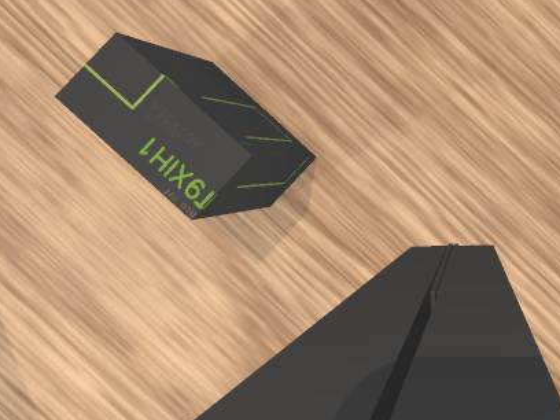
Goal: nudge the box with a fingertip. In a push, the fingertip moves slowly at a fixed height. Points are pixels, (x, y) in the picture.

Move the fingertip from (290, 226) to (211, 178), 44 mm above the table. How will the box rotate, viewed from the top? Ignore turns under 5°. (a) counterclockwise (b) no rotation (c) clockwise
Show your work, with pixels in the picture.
In the picture, it goes mostly left.
The center of mass is at (203, 130). Projected to the push's height, it's at (193, 130).
The push's line passes below the center of mass.
Pushing left, below the center of mass, turns it clockwise.
Answer: c
